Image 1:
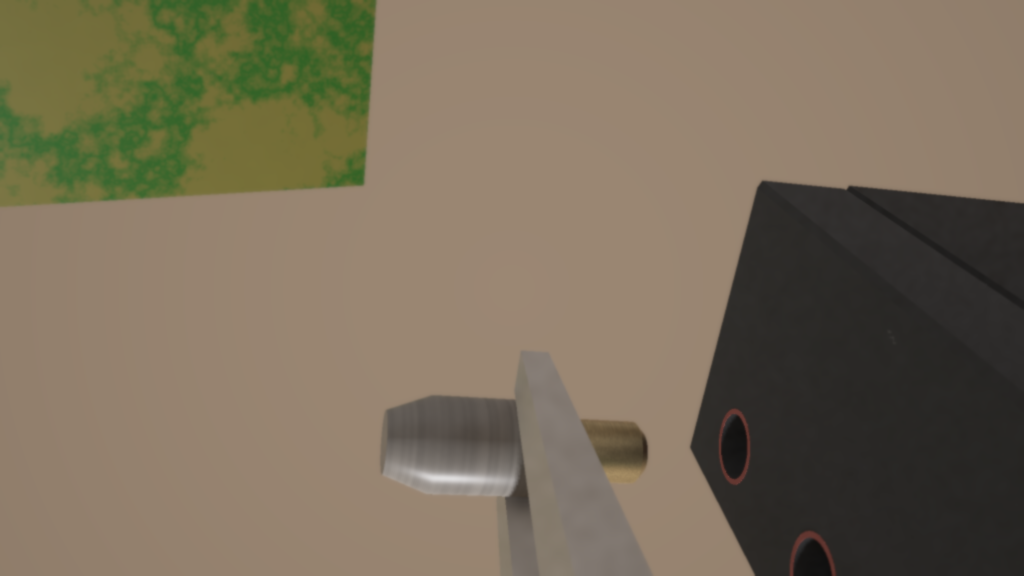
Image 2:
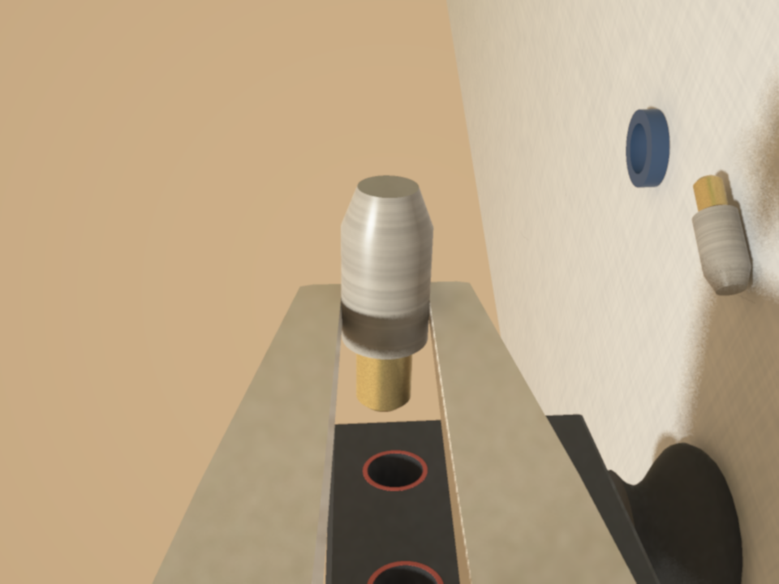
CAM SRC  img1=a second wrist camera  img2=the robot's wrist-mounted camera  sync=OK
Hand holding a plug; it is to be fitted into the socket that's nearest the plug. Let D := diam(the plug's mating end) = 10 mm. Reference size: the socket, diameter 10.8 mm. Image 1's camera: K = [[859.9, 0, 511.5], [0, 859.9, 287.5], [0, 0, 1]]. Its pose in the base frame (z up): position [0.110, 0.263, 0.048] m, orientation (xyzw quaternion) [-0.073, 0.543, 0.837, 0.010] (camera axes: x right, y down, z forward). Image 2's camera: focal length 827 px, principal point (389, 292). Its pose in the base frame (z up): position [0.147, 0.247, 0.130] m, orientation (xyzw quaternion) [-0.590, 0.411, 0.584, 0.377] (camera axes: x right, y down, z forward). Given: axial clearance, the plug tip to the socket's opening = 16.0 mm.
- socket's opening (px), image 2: (395, 470)
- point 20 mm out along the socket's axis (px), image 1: (618, 440)
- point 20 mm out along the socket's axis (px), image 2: (393, 380)
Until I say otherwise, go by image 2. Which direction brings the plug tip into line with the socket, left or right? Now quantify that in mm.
1.9 mm right
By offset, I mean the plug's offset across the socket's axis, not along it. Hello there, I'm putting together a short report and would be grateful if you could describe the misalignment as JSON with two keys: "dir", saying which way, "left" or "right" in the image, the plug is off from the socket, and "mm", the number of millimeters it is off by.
{"dir": "left", "mm": 1.9}
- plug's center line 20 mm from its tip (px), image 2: (385, 305)
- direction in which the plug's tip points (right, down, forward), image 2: [-0.02, 0.88, 0.48]
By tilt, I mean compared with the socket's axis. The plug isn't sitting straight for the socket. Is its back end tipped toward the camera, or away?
Toward
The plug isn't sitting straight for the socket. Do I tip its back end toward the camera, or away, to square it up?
Away
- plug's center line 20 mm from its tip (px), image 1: (522, 447)
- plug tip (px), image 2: (383, 400)
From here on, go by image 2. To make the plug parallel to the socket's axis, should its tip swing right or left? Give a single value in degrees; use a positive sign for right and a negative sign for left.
+2
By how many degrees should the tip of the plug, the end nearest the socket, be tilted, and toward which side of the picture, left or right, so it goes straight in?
2° to the right
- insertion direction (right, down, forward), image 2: [0.02, 0.91, 0.42]
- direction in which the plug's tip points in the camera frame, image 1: [0.97, 0.08, 0.23]
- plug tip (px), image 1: (639, 452)
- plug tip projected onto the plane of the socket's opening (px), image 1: (732, 457)
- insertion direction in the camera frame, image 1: [0.99, 0.08, 0.15]
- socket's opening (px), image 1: (734, 446)
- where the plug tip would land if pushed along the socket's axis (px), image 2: (385, 471)
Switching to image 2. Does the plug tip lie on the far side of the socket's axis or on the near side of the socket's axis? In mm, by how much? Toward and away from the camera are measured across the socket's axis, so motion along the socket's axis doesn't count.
0.4 mm to the near side
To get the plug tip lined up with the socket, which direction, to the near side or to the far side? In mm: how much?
0.4 mm to the far side
